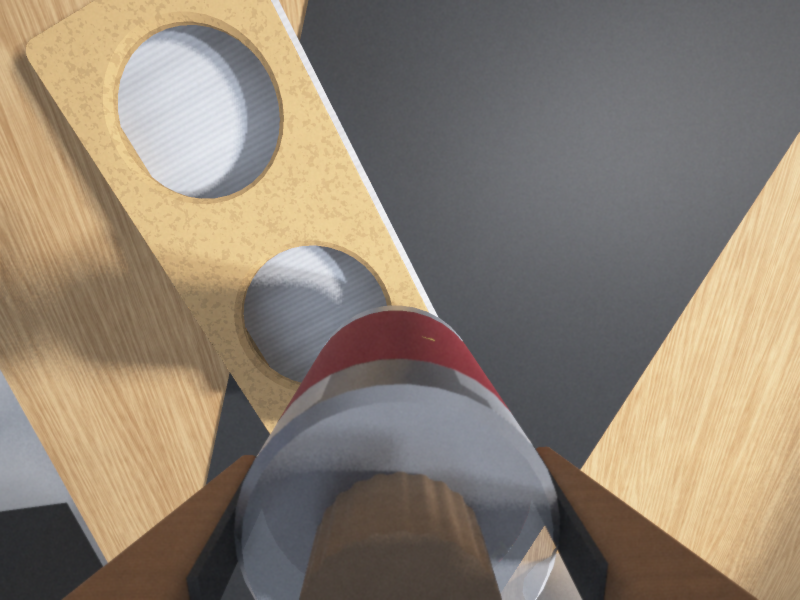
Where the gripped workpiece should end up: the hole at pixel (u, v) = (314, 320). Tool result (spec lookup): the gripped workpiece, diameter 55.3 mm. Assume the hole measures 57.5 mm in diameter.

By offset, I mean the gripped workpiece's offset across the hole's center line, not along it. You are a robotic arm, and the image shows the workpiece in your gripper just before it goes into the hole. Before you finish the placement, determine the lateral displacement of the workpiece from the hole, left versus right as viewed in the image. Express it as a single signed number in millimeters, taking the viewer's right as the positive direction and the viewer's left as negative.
+35.0 mm

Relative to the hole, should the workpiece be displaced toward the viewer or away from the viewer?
Toward the viewer

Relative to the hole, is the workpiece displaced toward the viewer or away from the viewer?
Away from the viewer

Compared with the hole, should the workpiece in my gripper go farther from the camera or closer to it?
It should go closer to the camera.

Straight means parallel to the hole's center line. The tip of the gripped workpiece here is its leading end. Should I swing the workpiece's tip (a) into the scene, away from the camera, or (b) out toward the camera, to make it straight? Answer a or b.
b
